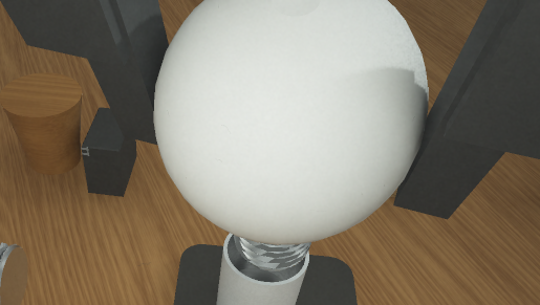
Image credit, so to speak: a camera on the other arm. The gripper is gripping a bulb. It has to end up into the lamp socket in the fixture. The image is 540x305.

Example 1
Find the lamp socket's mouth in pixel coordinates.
x=266, y=251
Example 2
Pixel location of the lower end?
x=272, y=237
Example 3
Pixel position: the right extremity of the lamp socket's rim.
x=305, y=259
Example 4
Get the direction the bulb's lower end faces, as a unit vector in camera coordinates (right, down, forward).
[0.09, 0.44, 0.89]
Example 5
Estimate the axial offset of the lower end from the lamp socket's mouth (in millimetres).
8
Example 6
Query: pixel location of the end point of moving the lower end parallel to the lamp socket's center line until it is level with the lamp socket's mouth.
x=269, y=252
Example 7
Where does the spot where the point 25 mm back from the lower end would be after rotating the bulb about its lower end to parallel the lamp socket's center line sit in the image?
x=285, y=180
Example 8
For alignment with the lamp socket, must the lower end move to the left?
yes
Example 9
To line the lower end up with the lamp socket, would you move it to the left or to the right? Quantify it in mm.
1 mm left
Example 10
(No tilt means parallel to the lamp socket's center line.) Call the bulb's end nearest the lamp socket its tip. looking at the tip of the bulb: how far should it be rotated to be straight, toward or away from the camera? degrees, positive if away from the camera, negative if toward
-16°
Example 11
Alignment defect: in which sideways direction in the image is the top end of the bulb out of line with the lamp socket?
Left
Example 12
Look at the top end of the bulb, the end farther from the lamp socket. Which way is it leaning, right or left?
Left
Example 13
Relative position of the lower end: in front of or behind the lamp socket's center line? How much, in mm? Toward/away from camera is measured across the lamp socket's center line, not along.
0 mm
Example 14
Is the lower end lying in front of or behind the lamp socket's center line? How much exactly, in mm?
0 mm
